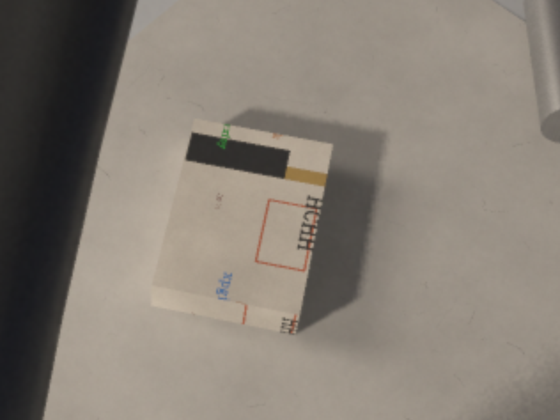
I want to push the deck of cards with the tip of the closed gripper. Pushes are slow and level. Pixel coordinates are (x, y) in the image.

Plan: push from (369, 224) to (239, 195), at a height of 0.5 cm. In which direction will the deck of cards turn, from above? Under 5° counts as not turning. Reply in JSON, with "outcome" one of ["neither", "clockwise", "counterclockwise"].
{"outcome": "counterclockwise"}
